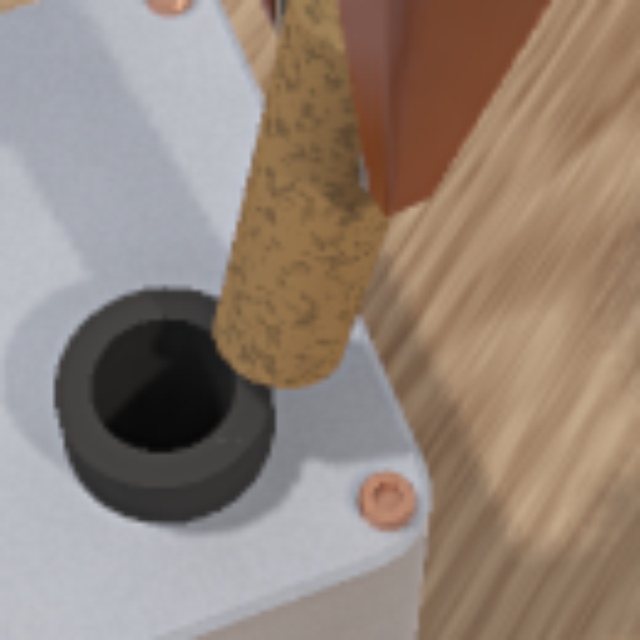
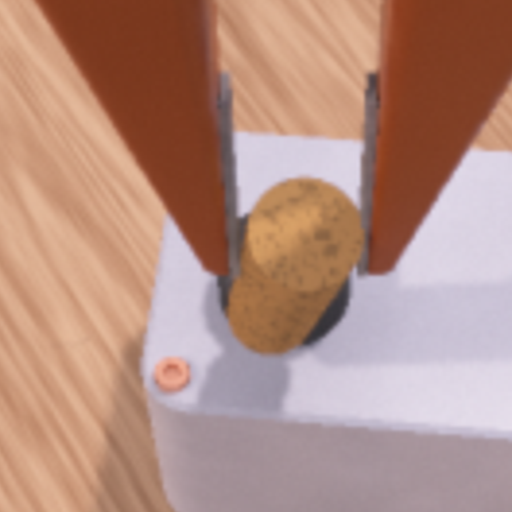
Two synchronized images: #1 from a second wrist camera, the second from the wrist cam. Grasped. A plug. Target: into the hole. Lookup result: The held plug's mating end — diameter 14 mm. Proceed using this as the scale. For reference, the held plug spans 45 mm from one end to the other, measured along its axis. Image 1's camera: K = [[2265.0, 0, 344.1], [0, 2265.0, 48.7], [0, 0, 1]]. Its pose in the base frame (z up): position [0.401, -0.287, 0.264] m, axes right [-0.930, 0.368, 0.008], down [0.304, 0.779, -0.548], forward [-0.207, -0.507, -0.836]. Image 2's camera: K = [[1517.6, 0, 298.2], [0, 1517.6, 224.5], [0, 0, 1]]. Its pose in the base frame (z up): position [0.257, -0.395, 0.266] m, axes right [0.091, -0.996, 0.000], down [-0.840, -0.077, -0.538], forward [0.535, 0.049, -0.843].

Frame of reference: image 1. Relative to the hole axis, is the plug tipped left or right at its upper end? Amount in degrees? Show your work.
Tip at [279, 335]
30 mm back along its center line: [340, 124]
If it were straight, that would be at [274, 183]
The difference has a component of 73.8 px right
At about 11.28 px/mm, that's 73.8 / 11.28 = 6.5 mm
Its upper end leans asin(6.5 / 30) = 13° that way, so its tip points left
So: 13° right

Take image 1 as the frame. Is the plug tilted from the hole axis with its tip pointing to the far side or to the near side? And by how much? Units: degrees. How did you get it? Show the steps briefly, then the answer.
Tip at [279, 335]
30 mm back along its center line: [340, 124]
If it were straight, that would be at [274, 183]
The difference has a component of 60.8 px to the far side
At about 9.74 px/mm, that's 60.8 / 9.74 = 6.2 mm
Its upper end leans asin(6.2 / 30) = 12° that way, so its tip points to the near side
So: 12° to the near side

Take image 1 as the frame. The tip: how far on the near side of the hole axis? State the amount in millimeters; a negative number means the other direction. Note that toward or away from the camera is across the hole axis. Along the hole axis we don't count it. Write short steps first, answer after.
Image 1: tip at [279, 335], hole at [163, 384]
Image 2: tip at [270, 313], hole at [284, 260]
Let g be the gap along the axis, d the offset away from image 1's camera, and s the offset to the right in image 1
s ≈ 11.8 mm
In image 1 it looks 3.0 mm out along the axis: 0.42 g + 0.9 d - 0.06 s = 3.0
In image 2 it looks -8.1 mm out along the axis: 0.52 g - 0.32 d - 0.8 s = -8.1
Solving: g = 4.0 mm, d = 2.3 mm
So: -2.3

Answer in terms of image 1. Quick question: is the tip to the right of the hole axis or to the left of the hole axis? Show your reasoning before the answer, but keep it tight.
Tip at [279, 335], hole at [163, 384]
Gap along the axis ≈ 3.9 mm
Pushed straight in, it lands at [280, 352]
Its miss has a component of 119.1 px right
Scale that way ≈ 10.06 px/mm
Offset = 119.1 / 10.06 = 11.8 mm
So: Right
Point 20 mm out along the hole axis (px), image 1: [150, 292]
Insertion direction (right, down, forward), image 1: [-0.01, 0.55, 0.84]
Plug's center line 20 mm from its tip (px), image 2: [284, 281]
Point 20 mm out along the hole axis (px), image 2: [283, 190]
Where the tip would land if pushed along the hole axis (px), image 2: [270, 325]

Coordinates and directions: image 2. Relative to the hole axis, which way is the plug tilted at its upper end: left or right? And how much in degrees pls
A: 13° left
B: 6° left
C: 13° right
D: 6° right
D

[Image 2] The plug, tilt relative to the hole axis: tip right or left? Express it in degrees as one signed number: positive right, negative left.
-6
